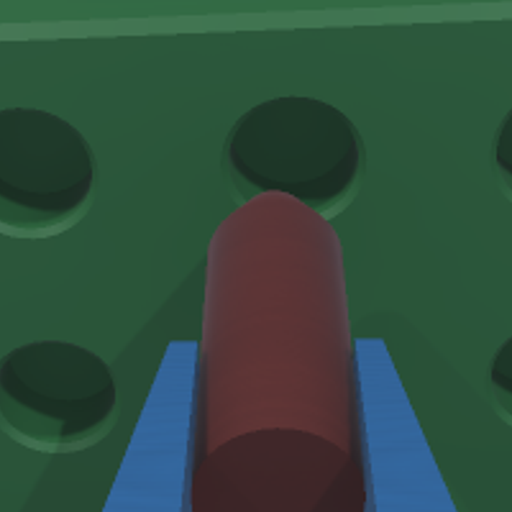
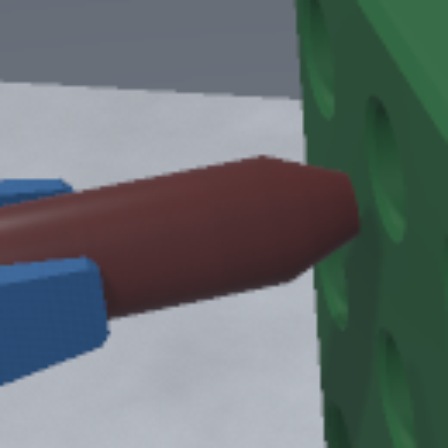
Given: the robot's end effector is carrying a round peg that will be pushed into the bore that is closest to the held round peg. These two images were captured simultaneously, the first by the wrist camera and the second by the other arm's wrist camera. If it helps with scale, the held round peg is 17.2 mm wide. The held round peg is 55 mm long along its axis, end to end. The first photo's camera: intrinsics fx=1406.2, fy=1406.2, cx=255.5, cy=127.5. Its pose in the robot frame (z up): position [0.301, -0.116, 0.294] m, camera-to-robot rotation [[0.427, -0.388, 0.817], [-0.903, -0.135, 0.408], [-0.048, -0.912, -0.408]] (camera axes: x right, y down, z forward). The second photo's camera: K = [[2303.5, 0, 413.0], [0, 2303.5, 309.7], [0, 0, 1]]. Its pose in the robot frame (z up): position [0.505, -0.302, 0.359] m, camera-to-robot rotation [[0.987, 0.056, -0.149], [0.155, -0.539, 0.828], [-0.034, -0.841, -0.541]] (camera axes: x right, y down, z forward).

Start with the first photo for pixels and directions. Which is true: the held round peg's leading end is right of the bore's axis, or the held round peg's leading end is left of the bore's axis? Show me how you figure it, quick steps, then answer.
Tip at [274, 219], bore at [293, 163]
Gap along the axis ≈ 4.1 mm
Pushed straight in, it lands at [274, 205]
Its miss has a component of 20.6 px left
Scale that way ≈ 7.41 px/mm
Offset = 20.6 / 7.41 = 2.8 mm
=> left

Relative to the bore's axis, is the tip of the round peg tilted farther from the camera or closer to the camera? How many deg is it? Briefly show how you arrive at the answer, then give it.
If it were straight, the round peg would be seen about 28° from end-on
It's seen about 30° from end-on
Its tail end leans 30 - 28 = 2° farther from the camera, so its tip points closer to the camera
=> closer, 2°

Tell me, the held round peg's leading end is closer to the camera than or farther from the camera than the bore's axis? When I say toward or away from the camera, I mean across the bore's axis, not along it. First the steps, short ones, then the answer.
The first photo: tip at [274, 219], bore at [293, 163]
The second photo: tip at [351, 204], bore at [384, 169]
Let g be the gap along the axis, d the offset away from the first photo's camera, and s the offset to the right in the first photo
s ≈ -2.8 mm
In the first photo it looks 7.2 mm out along the axis: 0.43 g + 0.9 d + 0.02 s = 7.2
In the second photo it looks 5.2 mm out along the axis: 0.98 g + 0.11 d - 0.18 s = 5.2
Solving: g = 4.1 mm, d = 6.1 mm
=> farther

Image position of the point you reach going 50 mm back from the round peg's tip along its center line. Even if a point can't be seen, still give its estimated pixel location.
[277, 463]

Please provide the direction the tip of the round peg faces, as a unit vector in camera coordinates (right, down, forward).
[0.00, -0.44, 0.90]

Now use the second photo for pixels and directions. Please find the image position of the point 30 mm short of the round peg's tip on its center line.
[128, 249]

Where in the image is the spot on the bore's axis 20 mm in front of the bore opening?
[234, 194]

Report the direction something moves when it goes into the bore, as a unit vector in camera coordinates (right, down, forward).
[0.96, -0.18, 0.22]

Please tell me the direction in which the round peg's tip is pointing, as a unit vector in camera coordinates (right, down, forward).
[0.96, -0.20, 0.20]

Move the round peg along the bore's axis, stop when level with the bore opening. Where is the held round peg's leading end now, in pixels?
[381, 199]
